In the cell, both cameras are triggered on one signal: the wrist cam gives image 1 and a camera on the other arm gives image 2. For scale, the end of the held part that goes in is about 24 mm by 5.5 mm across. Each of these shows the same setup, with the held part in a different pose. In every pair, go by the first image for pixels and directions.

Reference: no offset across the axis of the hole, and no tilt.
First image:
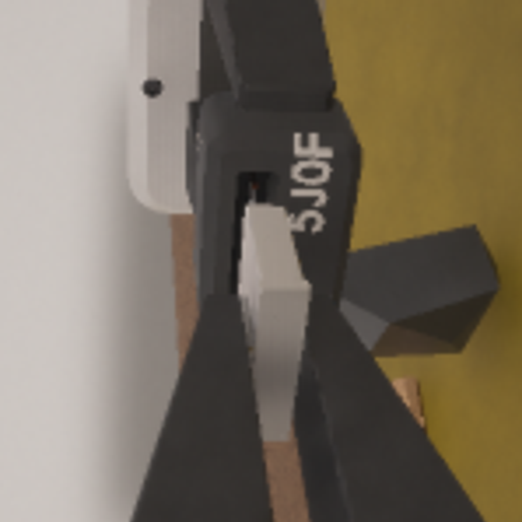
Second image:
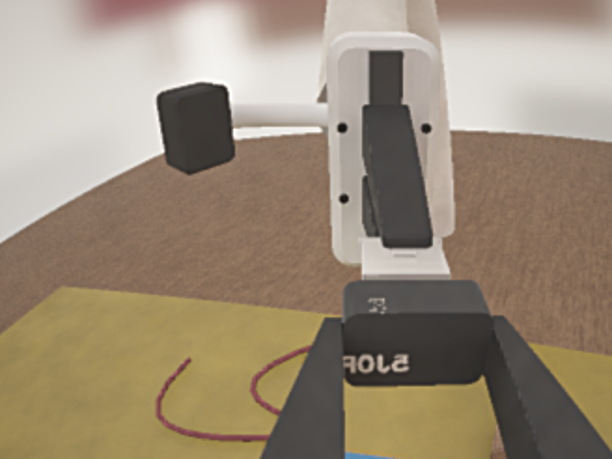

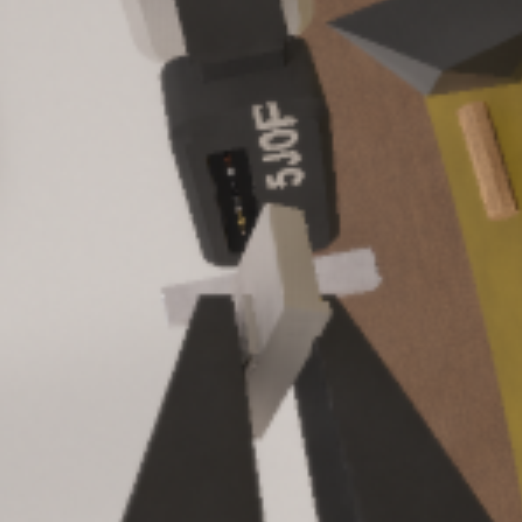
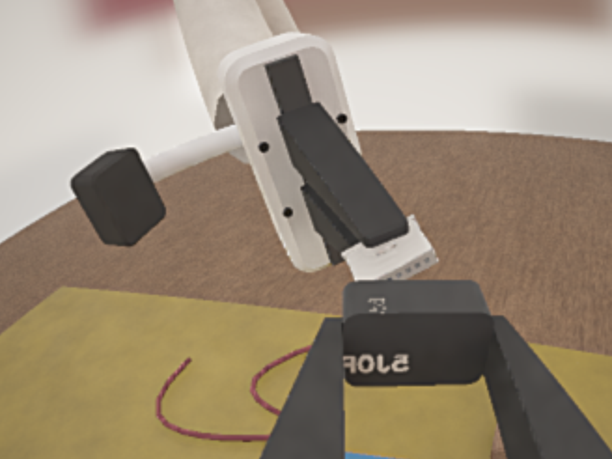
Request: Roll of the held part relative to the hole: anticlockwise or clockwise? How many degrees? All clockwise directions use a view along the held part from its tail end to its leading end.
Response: Clockwise, 27°

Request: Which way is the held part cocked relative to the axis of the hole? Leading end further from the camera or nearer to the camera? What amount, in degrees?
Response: Further, 11°

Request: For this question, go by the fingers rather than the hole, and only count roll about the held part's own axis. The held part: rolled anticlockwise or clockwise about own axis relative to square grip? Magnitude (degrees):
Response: Clockwise, 13°

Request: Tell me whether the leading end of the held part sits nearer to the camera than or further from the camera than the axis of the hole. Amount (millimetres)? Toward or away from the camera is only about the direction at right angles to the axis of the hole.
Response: Nearer, 2 mm
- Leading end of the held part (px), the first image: (256, 268)
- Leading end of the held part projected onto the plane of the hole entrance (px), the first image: (242, 196)

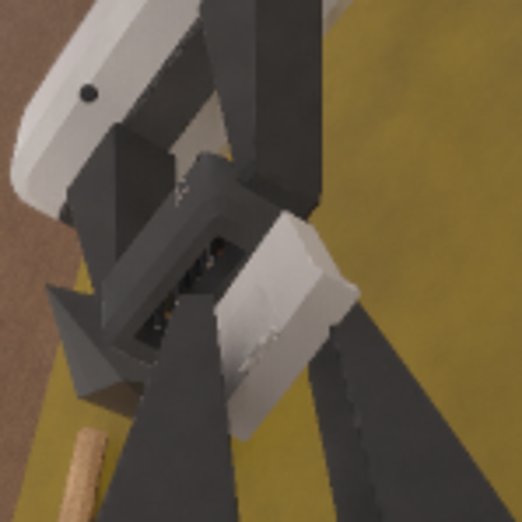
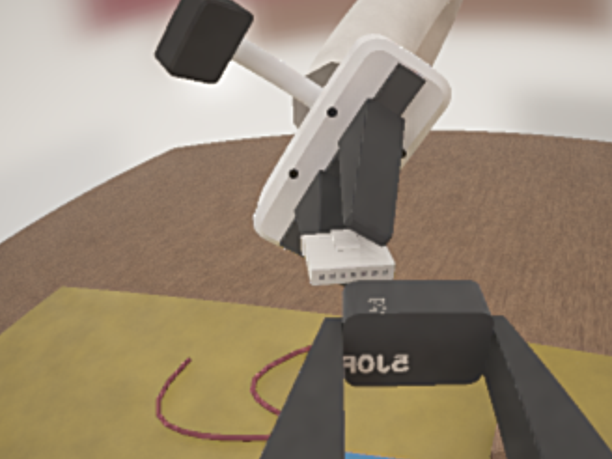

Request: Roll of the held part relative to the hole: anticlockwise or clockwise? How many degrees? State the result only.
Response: Anticlockwise, 2°

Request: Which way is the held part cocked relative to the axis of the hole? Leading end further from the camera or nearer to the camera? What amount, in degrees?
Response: Further, 7°

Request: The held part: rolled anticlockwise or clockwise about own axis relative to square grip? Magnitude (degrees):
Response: Clockwise, 31°

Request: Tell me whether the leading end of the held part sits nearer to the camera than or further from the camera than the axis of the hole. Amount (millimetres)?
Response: Nearer, 11 mm
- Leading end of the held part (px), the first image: (252, 284)
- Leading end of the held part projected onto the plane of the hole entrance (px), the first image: (243, 234)

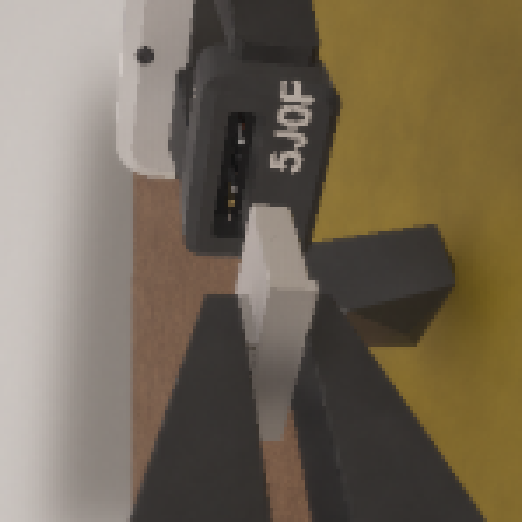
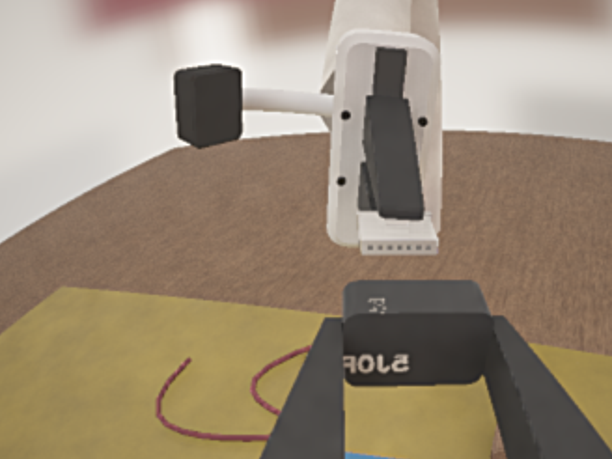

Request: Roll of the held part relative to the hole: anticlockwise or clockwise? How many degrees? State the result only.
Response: 0°

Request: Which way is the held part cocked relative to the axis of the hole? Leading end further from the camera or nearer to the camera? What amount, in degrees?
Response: 0°

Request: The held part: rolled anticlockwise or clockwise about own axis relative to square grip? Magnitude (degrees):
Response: Clockwise, 4°

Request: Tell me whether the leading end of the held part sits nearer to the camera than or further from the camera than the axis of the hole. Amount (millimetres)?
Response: 0 mm
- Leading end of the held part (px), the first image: (257, 276)
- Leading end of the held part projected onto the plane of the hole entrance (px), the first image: (238, 177)
